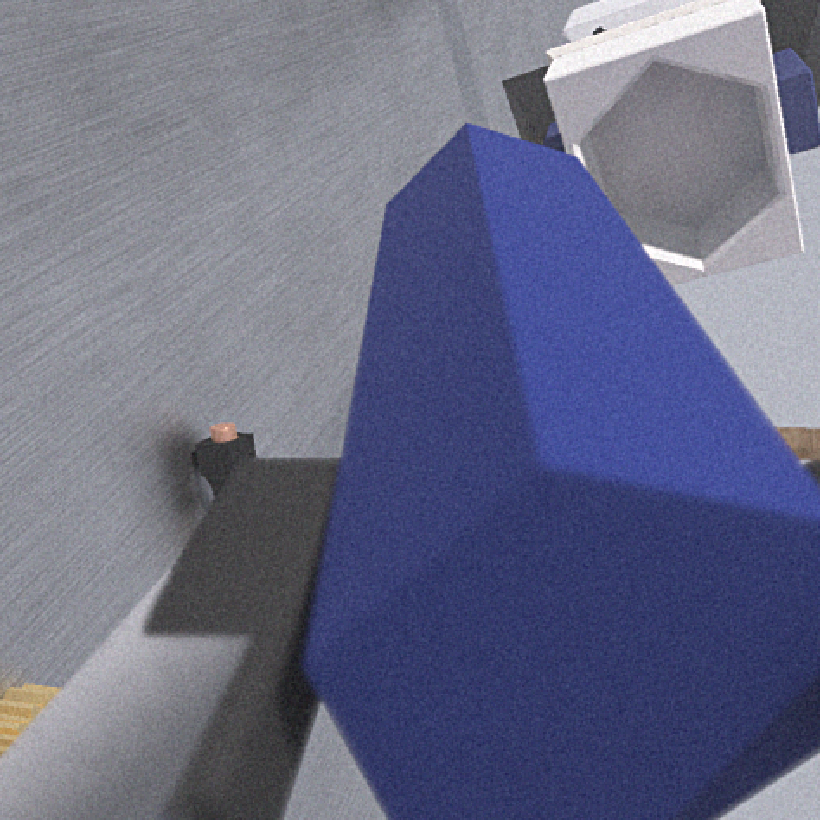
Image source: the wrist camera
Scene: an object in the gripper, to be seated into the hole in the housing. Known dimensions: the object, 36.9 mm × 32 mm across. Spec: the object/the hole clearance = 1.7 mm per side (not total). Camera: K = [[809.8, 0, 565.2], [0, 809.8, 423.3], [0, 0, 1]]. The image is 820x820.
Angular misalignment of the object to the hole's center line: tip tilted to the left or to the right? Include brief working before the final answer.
Tip at (496, 234)
50 mm back along its center line: (526, 363)
If it were straight, that would be at (430, 392)
The difference has a component of 91.5 px to the right
At about 8.63 px/mm, that's 91.5 / 8.63 = 10.6 mm
Its tail end leans asin(10.6 / 50) = 12° that way, so its tip points to the left
Answer: left
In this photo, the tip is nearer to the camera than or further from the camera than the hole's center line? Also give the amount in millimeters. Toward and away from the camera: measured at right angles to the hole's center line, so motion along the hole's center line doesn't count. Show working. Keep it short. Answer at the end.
Tip at (496, 234), hole at (680, 170)
Gap along the axis ≈ 30.0 mm
Pushed straight in, it lands at (519, 178)
Its miss has a component of 33.6 px further from the camera
Scale that way ≈ 5.1 px/mm
Offset = 33.6 / 5.1 = 6.6 mm
Answer: further, 6.6 mm
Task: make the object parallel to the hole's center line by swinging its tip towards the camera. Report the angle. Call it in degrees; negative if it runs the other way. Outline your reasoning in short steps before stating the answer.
If it were straight, the object would be seen about 23° from end-on
It's seen about 17° from end-on
Its tail end leans 23 - 17 = 6° nearer to the camera, so its tip points further from the camera
Answer: 6
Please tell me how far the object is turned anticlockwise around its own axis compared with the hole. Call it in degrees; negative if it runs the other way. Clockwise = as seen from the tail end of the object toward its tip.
-6
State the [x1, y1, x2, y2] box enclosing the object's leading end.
[390, 126, 595, 329]
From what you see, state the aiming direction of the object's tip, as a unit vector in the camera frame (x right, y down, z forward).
[-0.14, -0.50, 0.86]
